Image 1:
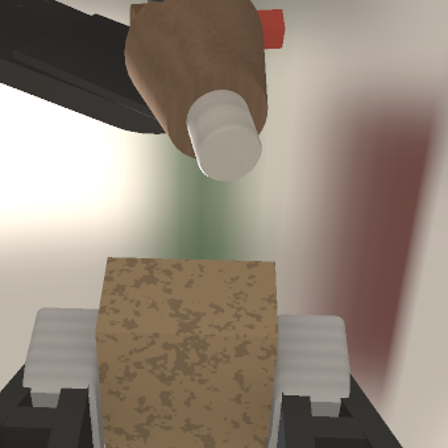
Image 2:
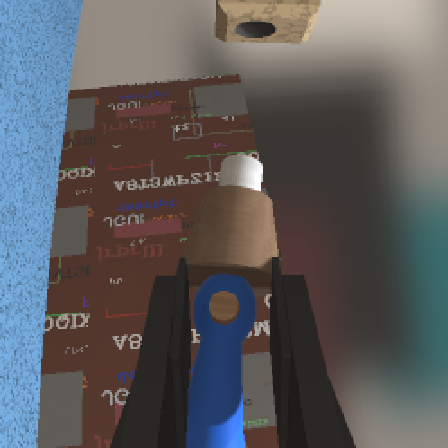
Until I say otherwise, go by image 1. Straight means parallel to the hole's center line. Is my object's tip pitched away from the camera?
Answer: Yes.

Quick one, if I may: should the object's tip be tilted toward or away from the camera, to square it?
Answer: Toward

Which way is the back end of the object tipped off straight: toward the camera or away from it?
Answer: The back end is tipped toward the camera.

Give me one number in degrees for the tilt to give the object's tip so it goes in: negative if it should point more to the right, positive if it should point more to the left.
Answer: +12.8°

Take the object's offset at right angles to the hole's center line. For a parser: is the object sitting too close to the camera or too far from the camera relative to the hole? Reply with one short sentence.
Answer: It is too close to the camera.

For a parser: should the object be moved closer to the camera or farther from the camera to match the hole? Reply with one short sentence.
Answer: It should be moved farther from the camera.

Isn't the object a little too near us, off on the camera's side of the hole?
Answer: Yes

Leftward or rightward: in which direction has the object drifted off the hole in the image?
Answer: Rightward

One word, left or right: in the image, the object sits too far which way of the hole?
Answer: right

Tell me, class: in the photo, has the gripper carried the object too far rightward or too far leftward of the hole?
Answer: It has carried it too far rightward.
